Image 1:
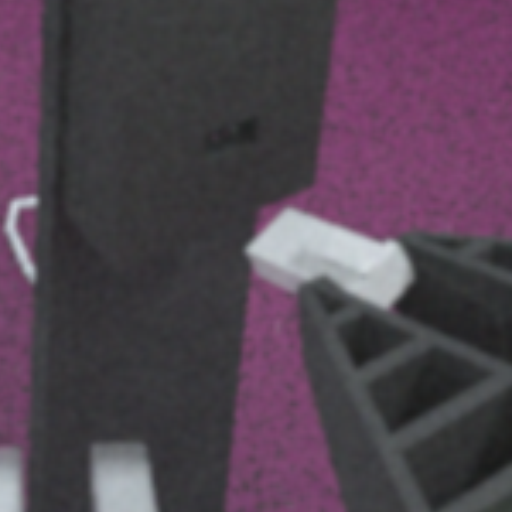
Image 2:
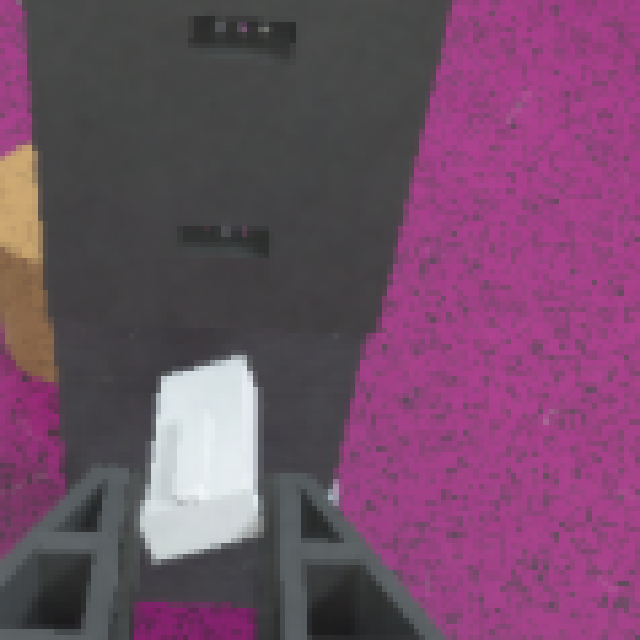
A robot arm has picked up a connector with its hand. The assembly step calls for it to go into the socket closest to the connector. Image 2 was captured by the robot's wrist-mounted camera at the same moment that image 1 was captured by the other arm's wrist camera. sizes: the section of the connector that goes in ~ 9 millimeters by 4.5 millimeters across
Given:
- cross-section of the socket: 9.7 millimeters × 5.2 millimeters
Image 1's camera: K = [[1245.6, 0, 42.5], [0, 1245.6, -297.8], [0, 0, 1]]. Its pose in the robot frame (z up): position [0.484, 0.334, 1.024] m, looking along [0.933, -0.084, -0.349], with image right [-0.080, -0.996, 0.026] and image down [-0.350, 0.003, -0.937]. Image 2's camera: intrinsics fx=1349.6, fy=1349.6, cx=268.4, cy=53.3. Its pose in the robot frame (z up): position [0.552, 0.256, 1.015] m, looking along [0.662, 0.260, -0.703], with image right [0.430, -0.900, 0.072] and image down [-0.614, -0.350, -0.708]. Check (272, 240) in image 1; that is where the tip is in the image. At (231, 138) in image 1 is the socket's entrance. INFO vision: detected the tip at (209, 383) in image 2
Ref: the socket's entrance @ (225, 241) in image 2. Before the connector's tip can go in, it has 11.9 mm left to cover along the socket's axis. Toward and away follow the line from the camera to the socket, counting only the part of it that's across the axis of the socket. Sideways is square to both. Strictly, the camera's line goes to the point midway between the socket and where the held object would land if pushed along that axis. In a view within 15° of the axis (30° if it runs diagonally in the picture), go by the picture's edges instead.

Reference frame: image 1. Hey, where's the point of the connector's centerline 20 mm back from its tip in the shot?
(366, 282)
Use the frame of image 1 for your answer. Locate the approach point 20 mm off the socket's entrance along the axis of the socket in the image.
(321, 227)
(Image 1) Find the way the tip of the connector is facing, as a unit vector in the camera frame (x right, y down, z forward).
[-0.45, 0.12, 0.89]
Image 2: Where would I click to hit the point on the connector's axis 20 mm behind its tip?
(202, 505)
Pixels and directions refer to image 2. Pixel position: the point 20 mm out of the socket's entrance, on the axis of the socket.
(218, 408)
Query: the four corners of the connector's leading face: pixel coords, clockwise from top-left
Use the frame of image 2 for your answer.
(161, 376), (243, 354), (256, 389), (175, 411)
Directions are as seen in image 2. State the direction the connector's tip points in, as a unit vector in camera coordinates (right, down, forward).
[-0.01, -0.33, 0.94]
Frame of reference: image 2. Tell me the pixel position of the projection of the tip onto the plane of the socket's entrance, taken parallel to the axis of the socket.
(213, 289)
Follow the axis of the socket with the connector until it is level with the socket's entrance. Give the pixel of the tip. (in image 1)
(222, 188)
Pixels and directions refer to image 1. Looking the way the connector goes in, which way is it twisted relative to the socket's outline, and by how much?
Counterclockwise, 20.9°
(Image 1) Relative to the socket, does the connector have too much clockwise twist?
No.
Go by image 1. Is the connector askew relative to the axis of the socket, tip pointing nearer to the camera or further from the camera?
further
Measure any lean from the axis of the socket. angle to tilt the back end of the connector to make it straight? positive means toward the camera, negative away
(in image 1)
-21.0°
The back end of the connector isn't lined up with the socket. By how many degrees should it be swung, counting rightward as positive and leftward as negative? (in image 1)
-15.0°
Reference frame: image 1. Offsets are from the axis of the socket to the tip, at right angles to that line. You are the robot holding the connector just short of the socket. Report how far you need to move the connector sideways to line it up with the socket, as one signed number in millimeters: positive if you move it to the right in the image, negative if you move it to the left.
+6.2 mm
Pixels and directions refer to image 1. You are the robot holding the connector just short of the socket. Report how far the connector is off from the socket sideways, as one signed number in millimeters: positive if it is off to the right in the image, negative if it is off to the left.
-6.2 mm
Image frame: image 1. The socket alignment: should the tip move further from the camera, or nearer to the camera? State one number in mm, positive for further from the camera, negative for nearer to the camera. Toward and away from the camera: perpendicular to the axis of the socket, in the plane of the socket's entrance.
-6.4
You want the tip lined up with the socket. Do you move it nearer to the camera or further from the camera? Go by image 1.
nearer
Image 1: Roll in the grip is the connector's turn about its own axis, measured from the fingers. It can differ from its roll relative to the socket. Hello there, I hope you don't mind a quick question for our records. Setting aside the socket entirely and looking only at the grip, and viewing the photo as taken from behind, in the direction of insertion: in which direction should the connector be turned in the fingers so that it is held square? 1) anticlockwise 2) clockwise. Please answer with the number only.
2
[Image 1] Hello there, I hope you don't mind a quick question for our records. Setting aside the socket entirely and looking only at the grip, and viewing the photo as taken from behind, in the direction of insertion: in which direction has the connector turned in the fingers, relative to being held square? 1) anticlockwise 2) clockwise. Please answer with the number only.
1
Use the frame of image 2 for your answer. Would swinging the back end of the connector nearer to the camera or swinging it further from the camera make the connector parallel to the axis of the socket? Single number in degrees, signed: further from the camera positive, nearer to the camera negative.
+25.6
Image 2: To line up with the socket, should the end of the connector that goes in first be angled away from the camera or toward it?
toward
